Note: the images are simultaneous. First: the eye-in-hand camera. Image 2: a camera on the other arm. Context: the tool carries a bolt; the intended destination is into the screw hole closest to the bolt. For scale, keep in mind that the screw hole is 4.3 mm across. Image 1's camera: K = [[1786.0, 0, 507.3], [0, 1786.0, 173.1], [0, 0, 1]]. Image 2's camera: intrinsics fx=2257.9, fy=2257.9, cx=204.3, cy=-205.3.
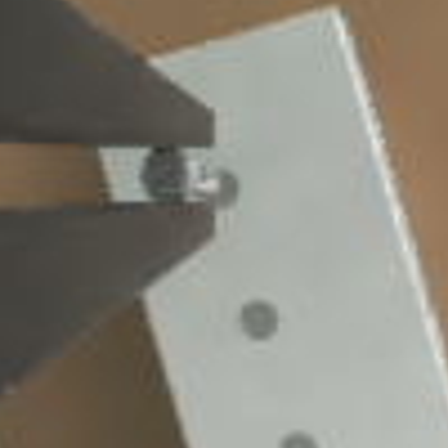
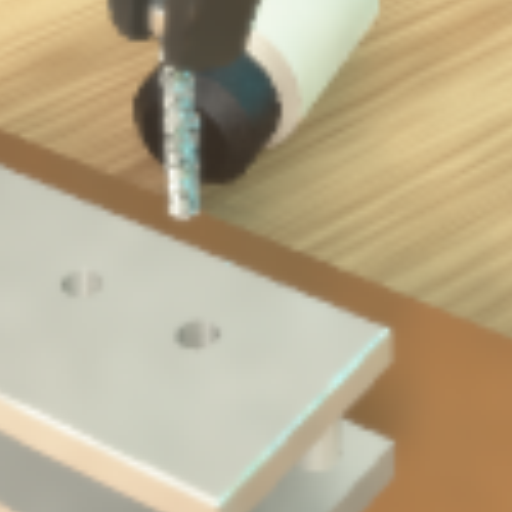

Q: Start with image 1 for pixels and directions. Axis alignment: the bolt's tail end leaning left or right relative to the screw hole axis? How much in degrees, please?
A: 0°
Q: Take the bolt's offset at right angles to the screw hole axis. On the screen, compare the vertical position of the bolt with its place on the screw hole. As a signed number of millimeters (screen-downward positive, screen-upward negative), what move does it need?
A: +1 mm
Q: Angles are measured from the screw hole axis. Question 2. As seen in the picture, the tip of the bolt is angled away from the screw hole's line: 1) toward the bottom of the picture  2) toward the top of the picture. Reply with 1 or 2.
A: 1
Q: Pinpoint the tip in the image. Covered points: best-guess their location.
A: (205, 182)
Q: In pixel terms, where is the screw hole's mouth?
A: (219, 188)
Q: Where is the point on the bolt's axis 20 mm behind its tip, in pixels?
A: (172, 176)
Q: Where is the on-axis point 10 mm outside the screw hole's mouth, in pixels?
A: (205, 189)
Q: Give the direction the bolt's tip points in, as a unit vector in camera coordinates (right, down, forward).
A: [-0.03, 0.03, 1.00]
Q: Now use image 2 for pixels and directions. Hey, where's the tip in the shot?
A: (185, 208)
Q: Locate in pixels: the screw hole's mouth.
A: (197, 334)
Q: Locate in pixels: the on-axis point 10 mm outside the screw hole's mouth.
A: (191, 251)
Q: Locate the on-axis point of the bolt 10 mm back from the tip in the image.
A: (180, 121)
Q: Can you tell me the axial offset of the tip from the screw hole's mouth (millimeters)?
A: 16 mm
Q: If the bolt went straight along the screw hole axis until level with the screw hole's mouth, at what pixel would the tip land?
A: (195, 342)
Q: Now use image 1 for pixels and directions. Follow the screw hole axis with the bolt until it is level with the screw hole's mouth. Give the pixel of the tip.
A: (227, 181)
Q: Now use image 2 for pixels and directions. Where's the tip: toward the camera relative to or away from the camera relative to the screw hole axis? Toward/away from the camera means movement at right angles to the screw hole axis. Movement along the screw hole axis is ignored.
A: Toward
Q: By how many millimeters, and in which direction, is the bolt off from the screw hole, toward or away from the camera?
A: 1 mm toward the camera
